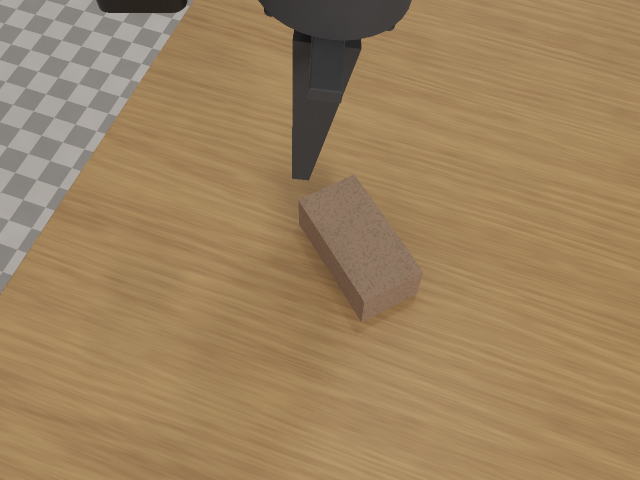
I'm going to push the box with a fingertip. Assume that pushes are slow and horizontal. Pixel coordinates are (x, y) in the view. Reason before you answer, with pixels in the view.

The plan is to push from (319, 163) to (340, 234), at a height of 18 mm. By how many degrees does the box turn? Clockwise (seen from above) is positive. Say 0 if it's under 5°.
Center of mass: (357, 246)
Looking along the push, its line passes 9 mm right of the center of mass.
Pushing on the right turns it counterclockwise.
Answer: -9
